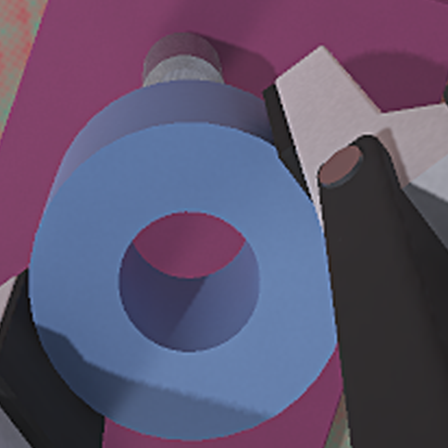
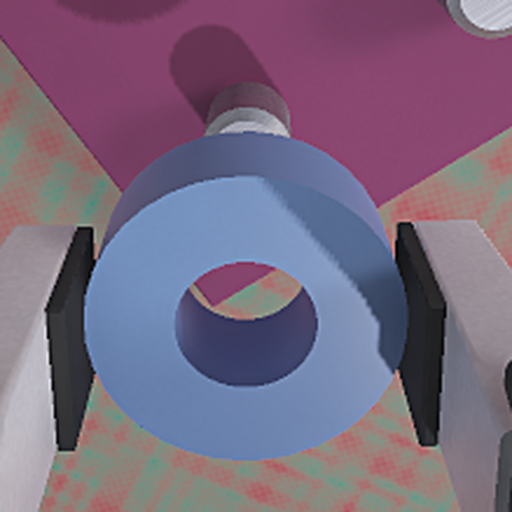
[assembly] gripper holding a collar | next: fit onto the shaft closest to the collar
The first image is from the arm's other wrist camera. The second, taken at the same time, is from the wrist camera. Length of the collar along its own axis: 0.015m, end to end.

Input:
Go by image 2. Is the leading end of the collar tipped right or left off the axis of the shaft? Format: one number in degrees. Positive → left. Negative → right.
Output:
2

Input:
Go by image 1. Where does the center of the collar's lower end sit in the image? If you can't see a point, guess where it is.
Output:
[189, 217]

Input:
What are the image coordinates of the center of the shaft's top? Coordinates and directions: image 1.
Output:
[184, 102]

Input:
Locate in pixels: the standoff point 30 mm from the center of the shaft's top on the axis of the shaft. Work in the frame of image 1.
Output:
[189, 171]

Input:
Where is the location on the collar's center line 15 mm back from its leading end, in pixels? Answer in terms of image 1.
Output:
[189, 280]

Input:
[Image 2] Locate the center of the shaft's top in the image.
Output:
[246, 154]

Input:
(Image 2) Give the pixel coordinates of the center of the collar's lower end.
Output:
[245, 264]

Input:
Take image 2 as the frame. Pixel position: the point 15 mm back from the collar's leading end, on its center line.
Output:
[246, 324]

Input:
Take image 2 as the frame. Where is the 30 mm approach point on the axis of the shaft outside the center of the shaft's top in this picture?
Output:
[241, 226]

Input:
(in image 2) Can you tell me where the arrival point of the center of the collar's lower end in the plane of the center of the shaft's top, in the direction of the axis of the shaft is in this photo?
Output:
[251, 151]

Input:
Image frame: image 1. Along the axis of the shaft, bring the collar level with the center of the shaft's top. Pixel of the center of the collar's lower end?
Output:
[182, 106]

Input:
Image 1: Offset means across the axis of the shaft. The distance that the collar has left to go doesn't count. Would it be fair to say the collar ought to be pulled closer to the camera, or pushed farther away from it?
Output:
pulled

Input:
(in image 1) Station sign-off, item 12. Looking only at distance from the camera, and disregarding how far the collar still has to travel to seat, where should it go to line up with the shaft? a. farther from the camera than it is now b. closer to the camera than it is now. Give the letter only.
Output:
b

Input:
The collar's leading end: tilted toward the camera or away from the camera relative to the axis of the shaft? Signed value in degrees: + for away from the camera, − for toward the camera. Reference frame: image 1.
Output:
-1
